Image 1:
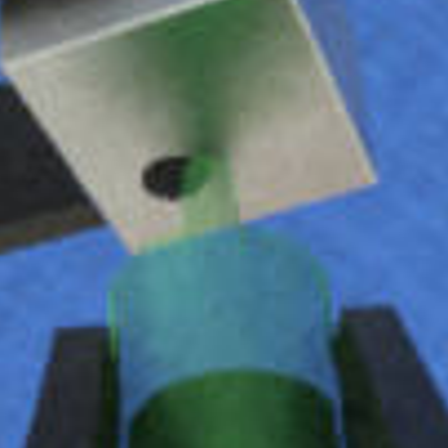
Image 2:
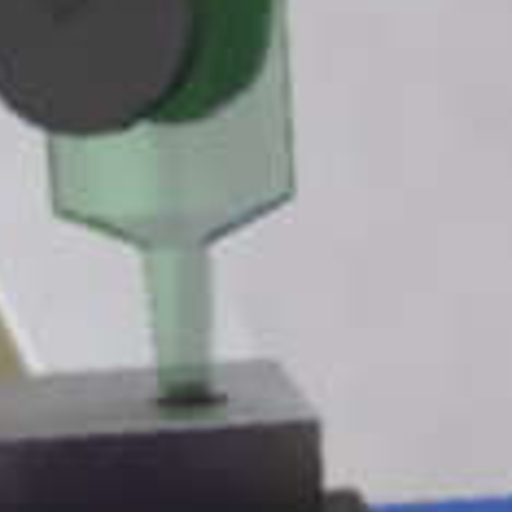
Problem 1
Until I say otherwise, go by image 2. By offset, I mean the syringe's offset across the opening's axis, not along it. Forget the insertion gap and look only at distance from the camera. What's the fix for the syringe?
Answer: Move it toward the camera.
